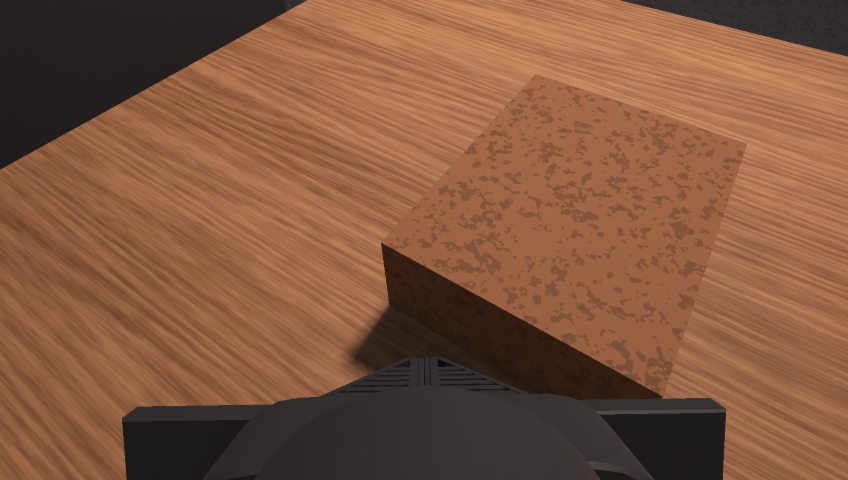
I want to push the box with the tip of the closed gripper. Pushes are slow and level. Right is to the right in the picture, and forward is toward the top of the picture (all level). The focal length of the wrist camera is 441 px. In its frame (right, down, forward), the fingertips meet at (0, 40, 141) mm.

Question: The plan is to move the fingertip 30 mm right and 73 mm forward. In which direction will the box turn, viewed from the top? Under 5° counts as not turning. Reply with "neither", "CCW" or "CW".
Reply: CW

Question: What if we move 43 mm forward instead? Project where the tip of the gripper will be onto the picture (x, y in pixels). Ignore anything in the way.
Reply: (424, 257)

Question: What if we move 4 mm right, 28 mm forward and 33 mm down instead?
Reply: (432, 331)

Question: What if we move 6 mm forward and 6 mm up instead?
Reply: (424, 339)

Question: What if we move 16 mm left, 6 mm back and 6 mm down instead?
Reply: (376, 391)

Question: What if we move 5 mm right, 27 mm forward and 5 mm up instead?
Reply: (437, 285)

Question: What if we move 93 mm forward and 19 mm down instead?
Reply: (424, 197)
